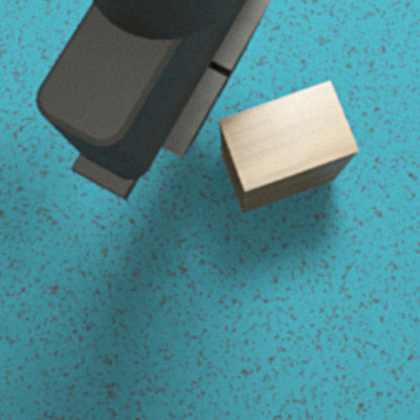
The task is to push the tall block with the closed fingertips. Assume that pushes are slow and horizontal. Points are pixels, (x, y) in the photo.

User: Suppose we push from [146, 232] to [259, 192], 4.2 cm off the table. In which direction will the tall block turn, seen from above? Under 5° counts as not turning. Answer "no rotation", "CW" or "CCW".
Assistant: CCW
